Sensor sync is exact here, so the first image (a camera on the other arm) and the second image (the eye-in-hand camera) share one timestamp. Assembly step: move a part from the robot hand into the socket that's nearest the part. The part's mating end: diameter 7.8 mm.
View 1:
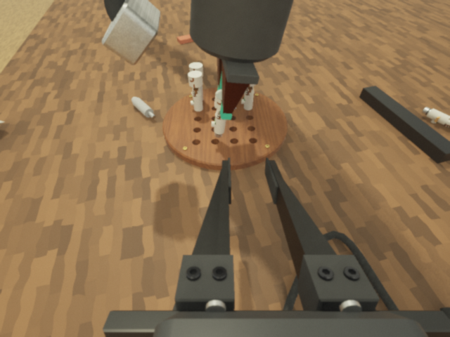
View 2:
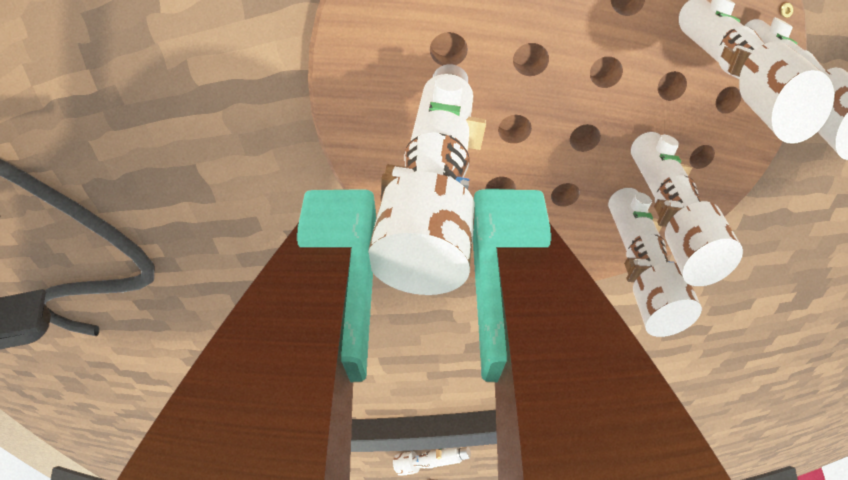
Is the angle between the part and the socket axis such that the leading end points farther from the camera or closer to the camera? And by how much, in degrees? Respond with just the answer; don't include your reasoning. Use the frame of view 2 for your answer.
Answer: closer, 5°

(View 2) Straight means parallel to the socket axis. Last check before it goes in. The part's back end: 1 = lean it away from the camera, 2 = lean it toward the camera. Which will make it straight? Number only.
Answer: 2

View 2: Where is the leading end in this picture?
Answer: (450, 78)

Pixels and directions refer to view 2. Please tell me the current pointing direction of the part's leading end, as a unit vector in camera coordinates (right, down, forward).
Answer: [0.13, -0.77, 0.62]

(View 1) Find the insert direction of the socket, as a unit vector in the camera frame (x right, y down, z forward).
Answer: [0.01, 0.66, 0.75]

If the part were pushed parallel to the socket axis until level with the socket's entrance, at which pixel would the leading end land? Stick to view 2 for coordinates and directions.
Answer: (449, 63)

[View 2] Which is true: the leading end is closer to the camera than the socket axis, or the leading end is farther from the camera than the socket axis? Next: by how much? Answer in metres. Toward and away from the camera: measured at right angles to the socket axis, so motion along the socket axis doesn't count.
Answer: farther, 0.004 m

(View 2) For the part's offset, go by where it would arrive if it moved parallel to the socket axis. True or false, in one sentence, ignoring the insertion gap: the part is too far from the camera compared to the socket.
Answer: True, it is too far from the camera.

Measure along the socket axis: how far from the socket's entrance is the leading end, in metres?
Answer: 0.008 m

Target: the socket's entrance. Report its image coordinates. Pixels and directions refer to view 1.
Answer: (215, 141)

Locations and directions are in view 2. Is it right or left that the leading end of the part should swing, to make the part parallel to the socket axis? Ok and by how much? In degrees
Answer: left, 8°

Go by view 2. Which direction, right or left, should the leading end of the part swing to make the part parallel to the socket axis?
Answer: left

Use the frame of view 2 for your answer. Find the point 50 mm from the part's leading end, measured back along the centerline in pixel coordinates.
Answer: (419, 258)

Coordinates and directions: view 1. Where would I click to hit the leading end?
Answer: (218, 135)

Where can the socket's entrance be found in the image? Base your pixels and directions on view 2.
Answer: (448, 49)

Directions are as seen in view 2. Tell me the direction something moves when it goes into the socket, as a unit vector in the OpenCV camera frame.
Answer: [0.00, -0.70, 0.71]

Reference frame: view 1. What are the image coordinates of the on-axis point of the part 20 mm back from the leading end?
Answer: (220, 121)

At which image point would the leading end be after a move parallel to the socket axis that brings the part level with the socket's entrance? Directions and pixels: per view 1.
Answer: (218, 141)

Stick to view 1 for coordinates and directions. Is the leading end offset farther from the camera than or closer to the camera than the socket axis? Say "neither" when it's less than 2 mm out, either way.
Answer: neither

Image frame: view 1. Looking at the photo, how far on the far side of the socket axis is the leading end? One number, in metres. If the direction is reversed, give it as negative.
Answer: 0.000
